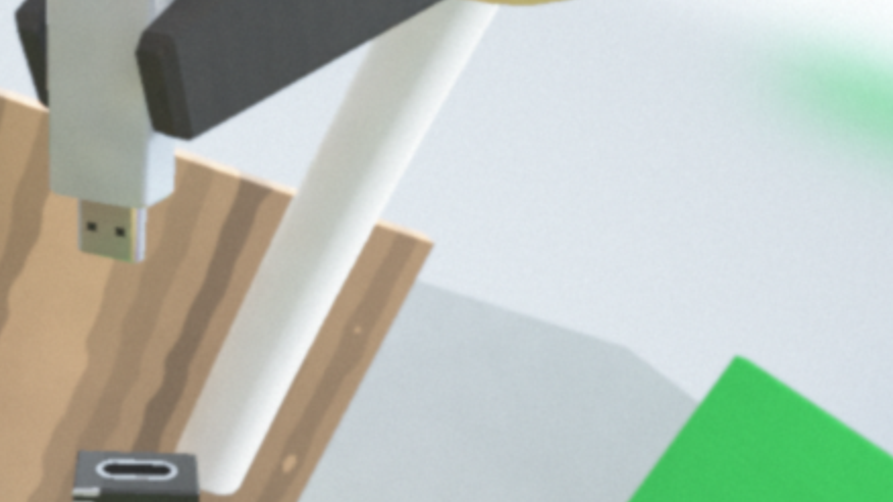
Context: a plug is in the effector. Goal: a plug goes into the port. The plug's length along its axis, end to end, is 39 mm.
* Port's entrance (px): [136, 469]
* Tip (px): [110, 254]
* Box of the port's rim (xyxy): [102, 463, 171, 476]
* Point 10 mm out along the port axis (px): [139, 400]
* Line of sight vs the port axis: 59°
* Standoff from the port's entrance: 27.5 mm
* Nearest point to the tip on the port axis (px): [144, 262]
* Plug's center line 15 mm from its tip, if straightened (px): [112, 118]
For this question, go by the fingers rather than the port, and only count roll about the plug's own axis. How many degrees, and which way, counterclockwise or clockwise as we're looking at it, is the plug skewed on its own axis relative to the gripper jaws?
14 degrees counterclockwise
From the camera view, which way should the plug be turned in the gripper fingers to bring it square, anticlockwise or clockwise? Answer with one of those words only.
clockwise
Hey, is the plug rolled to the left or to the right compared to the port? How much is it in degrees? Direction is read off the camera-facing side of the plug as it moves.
26° left
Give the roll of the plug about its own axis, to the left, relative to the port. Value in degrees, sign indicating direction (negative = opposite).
26
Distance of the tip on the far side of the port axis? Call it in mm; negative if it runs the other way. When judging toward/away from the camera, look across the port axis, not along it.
2.1
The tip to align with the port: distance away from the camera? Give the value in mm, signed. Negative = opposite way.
-2.1
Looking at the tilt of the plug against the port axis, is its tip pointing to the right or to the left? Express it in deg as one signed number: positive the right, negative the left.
0
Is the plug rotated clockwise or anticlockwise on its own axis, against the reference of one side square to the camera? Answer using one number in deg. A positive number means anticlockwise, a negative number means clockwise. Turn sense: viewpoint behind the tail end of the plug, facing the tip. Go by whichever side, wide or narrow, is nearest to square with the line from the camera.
-27
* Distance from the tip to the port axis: 4.4 mm
